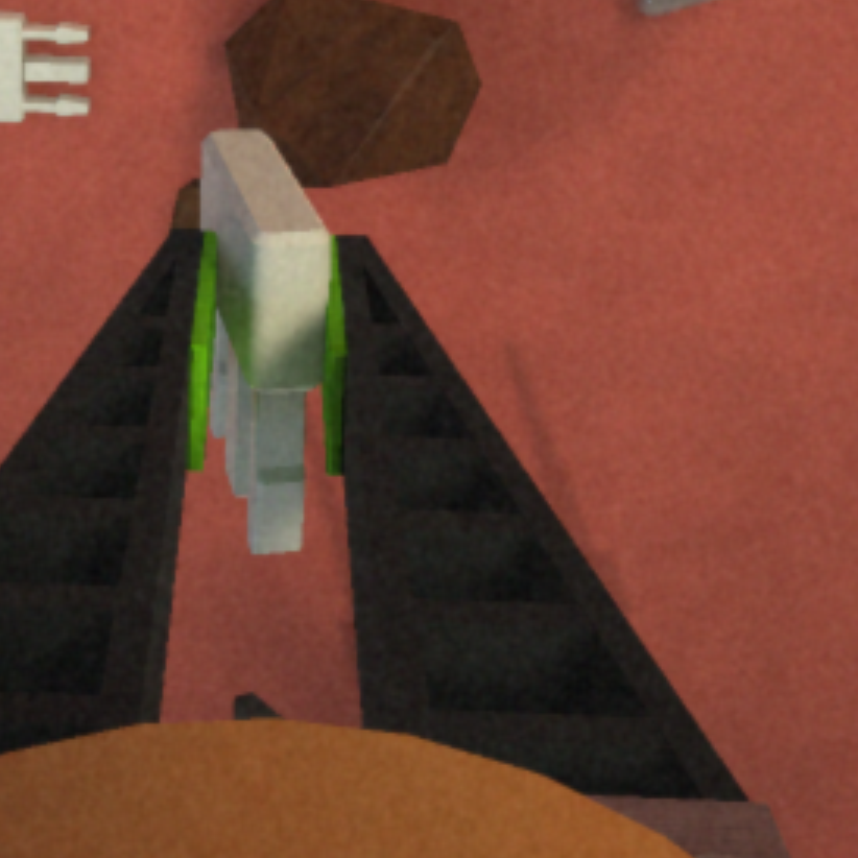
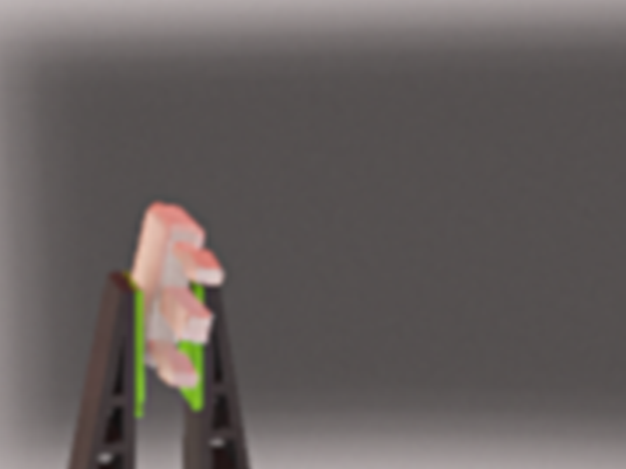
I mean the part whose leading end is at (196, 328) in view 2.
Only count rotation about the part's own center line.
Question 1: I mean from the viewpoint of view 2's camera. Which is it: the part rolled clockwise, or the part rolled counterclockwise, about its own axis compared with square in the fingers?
clockwise
